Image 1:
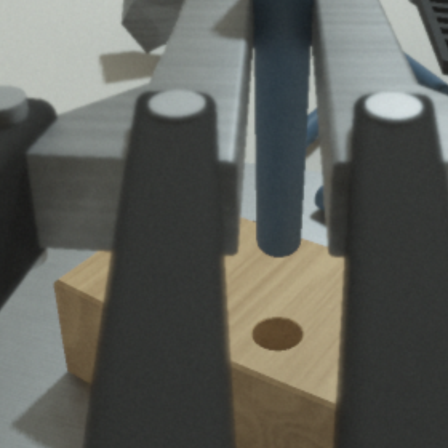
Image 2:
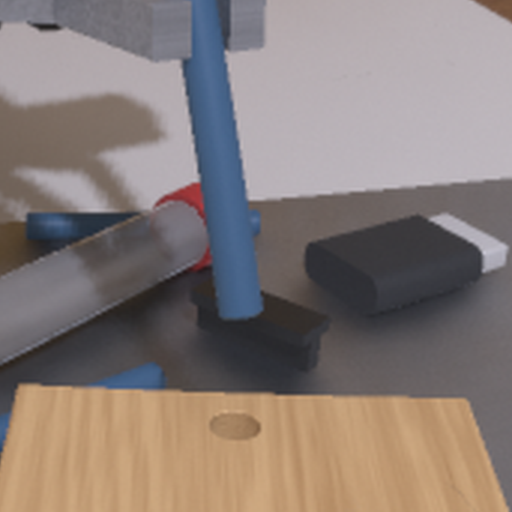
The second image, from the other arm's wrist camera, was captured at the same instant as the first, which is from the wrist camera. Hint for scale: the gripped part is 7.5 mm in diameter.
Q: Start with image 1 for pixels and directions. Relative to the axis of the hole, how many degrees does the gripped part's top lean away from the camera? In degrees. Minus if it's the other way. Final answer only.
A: -21
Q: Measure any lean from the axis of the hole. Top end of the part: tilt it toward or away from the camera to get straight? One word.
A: away
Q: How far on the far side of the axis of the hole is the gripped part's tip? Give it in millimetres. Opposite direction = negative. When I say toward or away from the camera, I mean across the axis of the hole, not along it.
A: -1.0
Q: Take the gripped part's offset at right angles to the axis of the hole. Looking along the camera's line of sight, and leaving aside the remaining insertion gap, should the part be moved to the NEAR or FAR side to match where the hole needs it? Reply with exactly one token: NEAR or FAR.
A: FAR
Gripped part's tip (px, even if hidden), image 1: (278, 241)
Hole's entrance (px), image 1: (277, 333)
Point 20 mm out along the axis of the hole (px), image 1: (279, 245)
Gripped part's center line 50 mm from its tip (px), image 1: (282, 16)
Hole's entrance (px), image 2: (235, 425)
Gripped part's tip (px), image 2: (241, 315)
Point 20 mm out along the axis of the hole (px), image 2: (243, 326)
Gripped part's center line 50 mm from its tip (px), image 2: (196, 20)
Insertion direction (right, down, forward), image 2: [0.02, 0.92, 0.39]
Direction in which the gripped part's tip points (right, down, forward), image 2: [0.16, 0.98, 0.07]
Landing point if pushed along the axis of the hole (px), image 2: (232, 422)
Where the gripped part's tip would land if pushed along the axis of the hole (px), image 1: (276, 336)
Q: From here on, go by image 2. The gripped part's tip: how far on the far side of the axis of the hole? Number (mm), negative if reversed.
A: 0.8
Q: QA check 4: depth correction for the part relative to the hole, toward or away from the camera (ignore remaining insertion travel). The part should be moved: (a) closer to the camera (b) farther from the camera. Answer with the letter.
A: a
